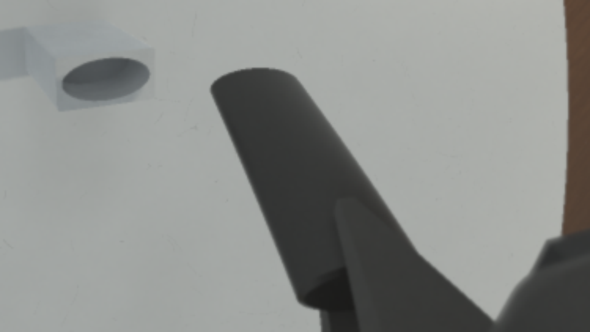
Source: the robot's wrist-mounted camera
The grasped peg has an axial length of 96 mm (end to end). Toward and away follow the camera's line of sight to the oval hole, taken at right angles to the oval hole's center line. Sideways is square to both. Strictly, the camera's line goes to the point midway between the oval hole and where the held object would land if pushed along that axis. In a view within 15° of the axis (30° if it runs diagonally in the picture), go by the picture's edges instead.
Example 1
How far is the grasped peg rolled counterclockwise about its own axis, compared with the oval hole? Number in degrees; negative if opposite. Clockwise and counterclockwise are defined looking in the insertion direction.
0

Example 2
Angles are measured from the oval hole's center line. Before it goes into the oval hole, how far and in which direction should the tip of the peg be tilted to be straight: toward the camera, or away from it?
9° toward the camera

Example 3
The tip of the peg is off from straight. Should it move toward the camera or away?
toward

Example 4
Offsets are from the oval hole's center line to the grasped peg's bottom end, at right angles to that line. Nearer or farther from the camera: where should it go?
nearer

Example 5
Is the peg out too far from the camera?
Yes

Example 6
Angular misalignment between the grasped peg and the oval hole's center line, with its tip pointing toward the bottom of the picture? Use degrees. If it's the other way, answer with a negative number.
-17

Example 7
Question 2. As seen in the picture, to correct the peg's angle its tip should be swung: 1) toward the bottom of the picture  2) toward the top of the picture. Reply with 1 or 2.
1

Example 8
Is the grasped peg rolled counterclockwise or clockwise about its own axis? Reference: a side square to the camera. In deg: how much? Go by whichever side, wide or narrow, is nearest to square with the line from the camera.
clockwise, 34°
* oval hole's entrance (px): (107, 79)
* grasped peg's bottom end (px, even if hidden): (255, 86)
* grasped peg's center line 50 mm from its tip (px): (303, 169)
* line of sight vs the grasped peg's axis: 32°
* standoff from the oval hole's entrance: 26 mm
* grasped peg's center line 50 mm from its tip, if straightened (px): (351, 139)
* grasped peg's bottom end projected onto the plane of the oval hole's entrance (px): (218, 66)
